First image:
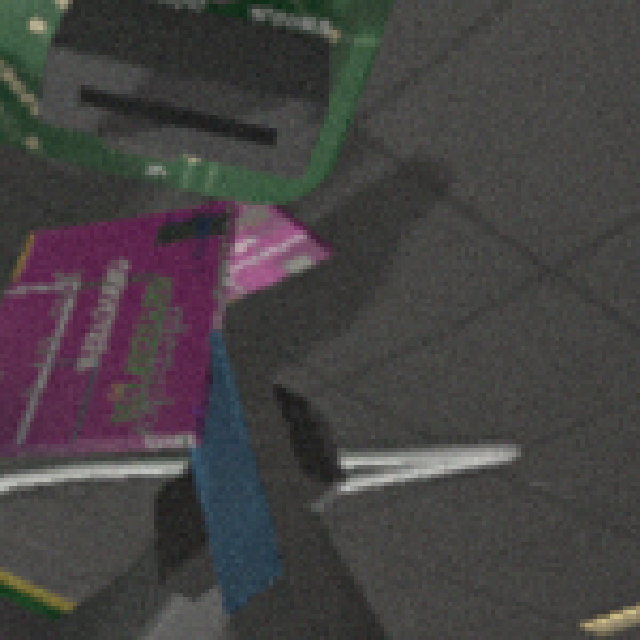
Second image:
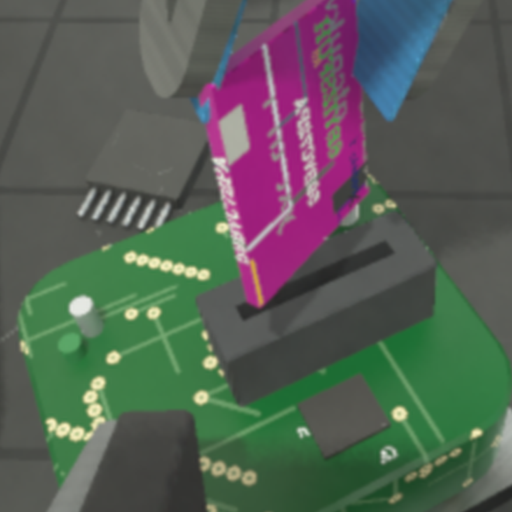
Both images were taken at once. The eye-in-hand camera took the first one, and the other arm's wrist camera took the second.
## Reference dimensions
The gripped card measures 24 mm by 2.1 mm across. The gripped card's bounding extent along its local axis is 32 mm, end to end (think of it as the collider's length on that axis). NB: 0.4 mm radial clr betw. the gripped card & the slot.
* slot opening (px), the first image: (177, 117)
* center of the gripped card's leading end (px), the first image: (132, 223)
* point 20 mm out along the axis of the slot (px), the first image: (144, 237)
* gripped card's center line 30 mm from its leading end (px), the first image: (69, 431)
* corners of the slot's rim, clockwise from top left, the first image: (80, 85), (280, 129), (274, 147), (77, 103)
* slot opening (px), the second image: (317, 279)
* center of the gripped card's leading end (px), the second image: (312, 244)
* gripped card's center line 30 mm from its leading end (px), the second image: (283, 42)
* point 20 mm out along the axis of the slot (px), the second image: (305, 187)
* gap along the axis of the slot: 14.3 mm
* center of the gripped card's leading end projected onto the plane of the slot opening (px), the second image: (320, 306)
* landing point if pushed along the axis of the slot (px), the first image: (157, 141)
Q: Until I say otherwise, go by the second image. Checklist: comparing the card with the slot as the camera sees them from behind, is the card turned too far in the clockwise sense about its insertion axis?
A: No
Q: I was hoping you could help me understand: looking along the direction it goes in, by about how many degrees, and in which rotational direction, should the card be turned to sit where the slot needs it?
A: 29.1° clockwise
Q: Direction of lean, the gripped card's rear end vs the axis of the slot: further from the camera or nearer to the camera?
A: further
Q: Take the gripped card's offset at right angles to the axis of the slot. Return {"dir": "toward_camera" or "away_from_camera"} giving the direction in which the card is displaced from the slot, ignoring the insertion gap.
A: {"dir": "toward_camera"}
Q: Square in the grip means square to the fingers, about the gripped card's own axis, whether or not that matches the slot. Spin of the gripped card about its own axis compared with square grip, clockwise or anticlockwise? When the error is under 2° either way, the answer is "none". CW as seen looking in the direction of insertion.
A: anticlockwise
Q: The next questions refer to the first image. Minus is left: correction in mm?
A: 1.6 mm
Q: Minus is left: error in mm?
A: -1.6 mm
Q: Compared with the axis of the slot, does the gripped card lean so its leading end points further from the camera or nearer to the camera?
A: further
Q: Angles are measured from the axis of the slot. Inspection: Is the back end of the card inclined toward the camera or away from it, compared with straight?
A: The back end is inclined 5.9° toward the camera.
